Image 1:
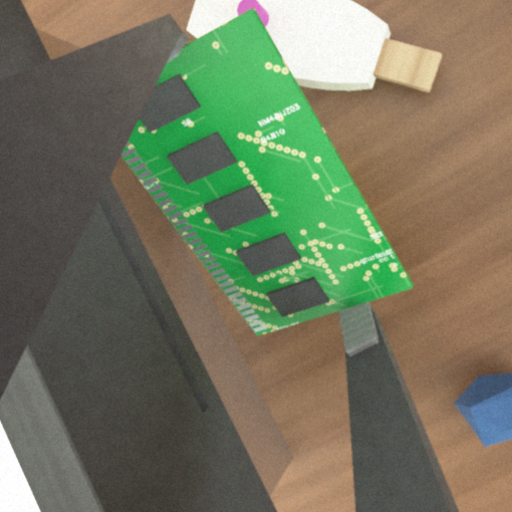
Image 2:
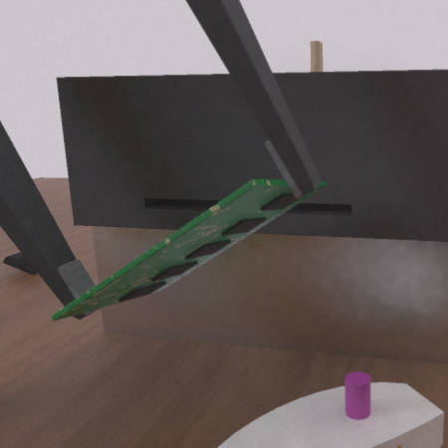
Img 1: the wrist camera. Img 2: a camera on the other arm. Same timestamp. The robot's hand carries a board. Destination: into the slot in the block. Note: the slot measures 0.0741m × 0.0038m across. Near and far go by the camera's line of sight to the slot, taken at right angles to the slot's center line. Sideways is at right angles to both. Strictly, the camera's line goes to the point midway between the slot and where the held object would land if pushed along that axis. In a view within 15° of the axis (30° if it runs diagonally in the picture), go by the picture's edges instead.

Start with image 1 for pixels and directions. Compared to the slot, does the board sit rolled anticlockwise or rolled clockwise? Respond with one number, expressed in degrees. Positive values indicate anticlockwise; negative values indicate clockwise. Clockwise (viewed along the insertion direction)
+32

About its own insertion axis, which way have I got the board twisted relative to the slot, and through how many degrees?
Counterclockwise, through 32 degrees.

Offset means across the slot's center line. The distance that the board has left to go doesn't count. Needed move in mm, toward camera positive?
9.1 mm

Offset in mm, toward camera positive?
-9.1 mm

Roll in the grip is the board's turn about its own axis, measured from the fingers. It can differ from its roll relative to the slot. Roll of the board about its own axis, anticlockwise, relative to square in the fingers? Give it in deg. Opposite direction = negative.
+3

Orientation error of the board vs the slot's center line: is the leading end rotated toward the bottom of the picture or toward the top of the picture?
Up

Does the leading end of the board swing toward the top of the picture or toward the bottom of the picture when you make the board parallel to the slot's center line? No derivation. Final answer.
Down

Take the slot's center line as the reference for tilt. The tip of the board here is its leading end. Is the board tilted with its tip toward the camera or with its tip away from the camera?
It's tilted 11° with its tip away from the camera.

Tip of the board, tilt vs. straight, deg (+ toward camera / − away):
-11°
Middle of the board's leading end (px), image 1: [178, 229]
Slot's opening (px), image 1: [130, 256]
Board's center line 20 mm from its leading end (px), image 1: [251, 200]
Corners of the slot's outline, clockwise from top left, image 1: [54, 112], [64, 115], [209, 407], [202, 412]
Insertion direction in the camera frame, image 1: [-0.84, 0.49, 0.23]
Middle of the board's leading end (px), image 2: [237, 239]
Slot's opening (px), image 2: [243, 206]
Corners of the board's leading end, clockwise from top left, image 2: [161, 285], [320, 183], [323, 188], [163, 289]
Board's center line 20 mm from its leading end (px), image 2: [199, 246]
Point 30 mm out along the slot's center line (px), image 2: [202, 227]
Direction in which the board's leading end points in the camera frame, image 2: [0.34, -0.04, 0.94]
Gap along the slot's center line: 9.5 mm
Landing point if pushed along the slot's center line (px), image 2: [248, 232]
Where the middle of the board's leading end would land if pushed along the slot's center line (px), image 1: [146, 249]

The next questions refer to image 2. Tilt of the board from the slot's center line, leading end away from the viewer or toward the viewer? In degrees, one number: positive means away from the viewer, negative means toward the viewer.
-3
